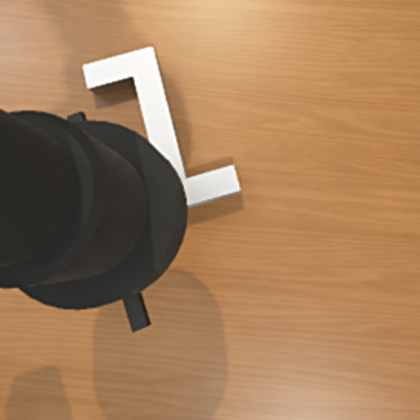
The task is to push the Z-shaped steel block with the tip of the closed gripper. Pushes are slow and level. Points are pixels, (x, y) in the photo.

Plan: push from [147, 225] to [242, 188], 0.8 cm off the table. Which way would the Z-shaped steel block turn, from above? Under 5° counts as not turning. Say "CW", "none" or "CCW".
CCW
